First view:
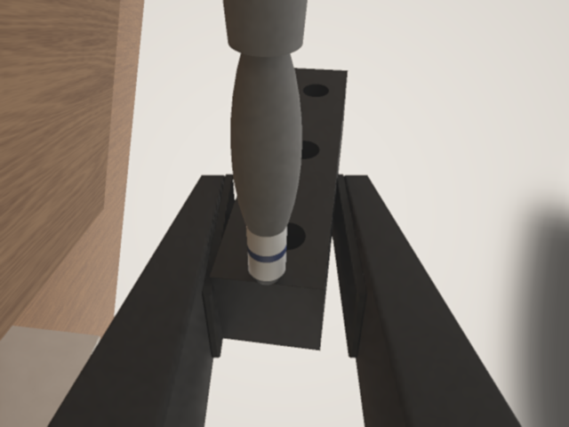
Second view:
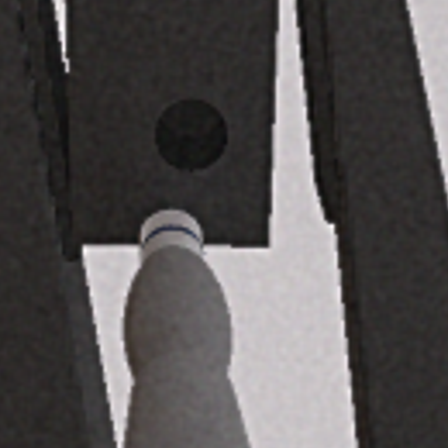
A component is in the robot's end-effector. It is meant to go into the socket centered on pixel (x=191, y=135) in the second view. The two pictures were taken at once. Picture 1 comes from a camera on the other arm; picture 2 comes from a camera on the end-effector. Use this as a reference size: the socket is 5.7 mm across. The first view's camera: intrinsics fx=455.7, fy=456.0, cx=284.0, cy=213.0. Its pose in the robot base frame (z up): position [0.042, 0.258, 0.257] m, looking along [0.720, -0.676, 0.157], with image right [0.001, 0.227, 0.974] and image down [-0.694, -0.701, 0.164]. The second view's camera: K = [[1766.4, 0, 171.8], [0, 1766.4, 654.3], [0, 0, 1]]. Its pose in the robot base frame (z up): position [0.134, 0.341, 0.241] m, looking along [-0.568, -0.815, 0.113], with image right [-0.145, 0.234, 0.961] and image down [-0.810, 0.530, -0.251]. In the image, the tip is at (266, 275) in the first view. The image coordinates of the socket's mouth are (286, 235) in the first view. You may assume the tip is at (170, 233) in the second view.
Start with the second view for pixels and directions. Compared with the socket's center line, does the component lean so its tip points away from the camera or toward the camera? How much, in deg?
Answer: away, 3°

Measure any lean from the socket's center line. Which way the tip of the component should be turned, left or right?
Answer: It should be turned to the right.

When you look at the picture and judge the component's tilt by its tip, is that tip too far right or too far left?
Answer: The tip is too far left.

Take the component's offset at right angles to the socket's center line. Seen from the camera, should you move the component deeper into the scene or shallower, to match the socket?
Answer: Shallower
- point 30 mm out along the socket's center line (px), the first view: (281, 36)
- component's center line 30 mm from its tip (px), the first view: (265, 63)
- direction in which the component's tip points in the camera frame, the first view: [-0.02, 0.75, 0.66]
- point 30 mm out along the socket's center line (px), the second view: (190, 294)
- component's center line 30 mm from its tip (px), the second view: (181, 387)
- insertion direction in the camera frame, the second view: [0.01, -0.58, 0.82]
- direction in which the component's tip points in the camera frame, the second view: [-0.02, -0.54, 0.84]
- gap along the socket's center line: 0.0003 m
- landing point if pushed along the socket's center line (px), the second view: (170, 232)
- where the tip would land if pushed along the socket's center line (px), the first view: (267, 276)

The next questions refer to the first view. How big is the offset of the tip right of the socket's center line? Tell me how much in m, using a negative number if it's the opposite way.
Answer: -0.0031
